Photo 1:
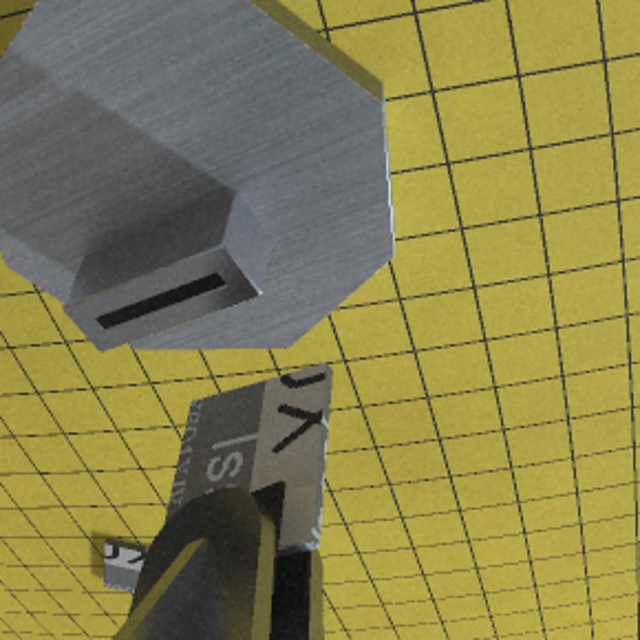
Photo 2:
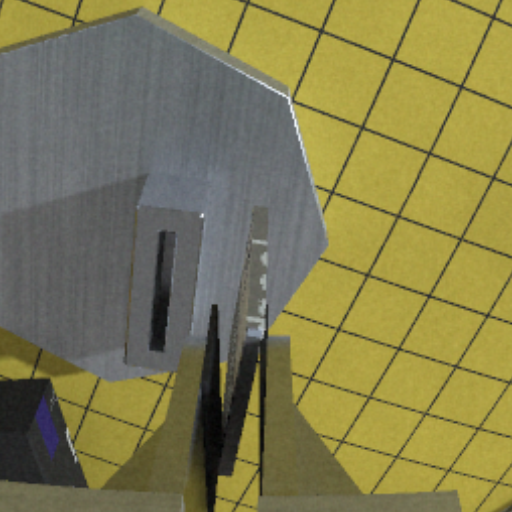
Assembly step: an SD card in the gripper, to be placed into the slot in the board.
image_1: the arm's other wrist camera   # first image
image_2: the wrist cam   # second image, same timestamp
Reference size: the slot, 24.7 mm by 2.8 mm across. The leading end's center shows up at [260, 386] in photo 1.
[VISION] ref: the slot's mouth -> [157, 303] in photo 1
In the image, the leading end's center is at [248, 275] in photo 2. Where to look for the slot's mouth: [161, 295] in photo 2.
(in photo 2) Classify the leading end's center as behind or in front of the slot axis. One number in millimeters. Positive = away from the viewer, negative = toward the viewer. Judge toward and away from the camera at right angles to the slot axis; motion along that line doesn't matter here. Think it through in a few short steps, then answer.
Photo 2: leading end at [248, 275], slot at [161, 295]
Photo 1: leading end at [260, 386], slot at [157, 303]
Let g be the gap along the axis, d the offset away from photo 2's camera, and s the offset to the right in photo 2
s ≈ 13.3 mm
In photo 2 it looks -6.0 mm out along the axis: 0.54 g + 0.84 d - 0.07 s = -6.0
In photo 1 it looks 18.6 mm across the axis (right is positive): -0.69 d + 0.72 s = 18.6
Solving: g = 11.0 mm, d = -13.1 mm
So: -13.1
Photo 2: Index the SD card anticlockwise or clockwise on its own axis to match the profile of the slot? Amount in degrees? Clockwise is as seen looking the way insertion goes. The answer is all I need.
anticlockwise, 2°
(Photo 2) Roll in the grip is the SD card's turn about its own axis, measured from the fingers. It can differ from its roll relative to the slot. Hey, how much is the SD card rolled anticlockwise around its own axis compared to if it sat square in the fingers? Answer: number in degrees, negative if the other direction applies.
-10
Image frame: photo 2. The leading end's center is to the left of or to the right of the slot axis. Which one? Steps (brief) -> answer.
Leading end at [248, 275], slot at [161, 295]
Gap along the axis ≈ 10.8 mm
Pushed straight in, it lands at [250, 242]
Its miss has a component of 79.2 px to the right
Scale that way ≈ 5.96 px/mm
Offset = 79.2 / 5.96 = 13.3 mm
So: right
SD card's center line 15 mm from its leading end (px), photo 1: [248, 462]
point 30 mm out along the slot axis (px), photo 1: [114, 447]
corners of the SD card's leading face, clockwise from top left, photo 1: [191, 400], [326, 360], [333, 369], [198, 408]
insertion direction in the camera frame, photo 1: [0.00, -0.50, 0.87]
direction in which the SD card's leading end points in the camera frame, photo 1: [0.00, -0.50, 0.87]
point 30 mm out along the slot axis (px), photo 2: [135, 404]
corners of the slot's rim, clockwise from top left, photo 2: [159, 231], [176, 233], [163, 353], [148, 351]
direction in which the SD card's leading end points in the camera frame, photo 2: [0.09, -0.31, 0.95]
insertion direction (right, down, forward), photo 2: [0.09, -0.31, 0.95]
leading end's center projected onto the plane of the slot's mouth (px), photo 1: [267, 337]
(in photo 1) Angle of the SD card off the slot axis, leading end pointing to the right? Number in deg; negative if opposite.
0
